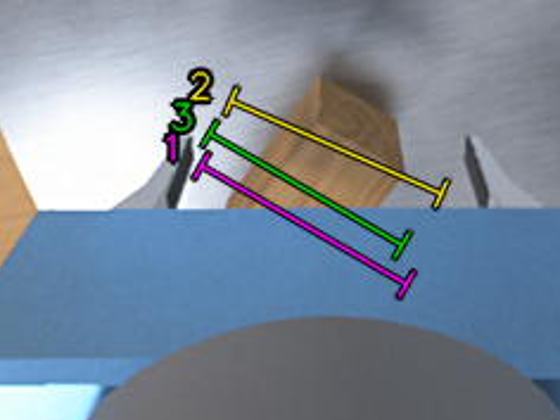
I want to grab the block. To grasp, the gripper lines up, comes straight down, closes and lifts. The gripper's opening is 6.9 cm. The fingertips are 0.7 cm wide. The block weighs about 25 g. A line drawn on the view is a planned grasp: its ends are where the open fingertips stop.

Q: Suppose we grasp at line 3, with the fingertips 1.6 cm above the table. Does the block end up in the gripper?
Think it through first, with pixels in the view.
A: Open fingertips: (209, 133) and (401, 245)
Way in: clear.
The fingers overlap it by 1.1 cm from their tips.
Width at the pads: 2.8 cm
Once gripped, the pads press on it head-on.
Weight: about 25 g
Center of mass: (309, 187), 0.1 cm horizontally from the middle of where it's gripped
The pads can hold that.
Answer: Yes
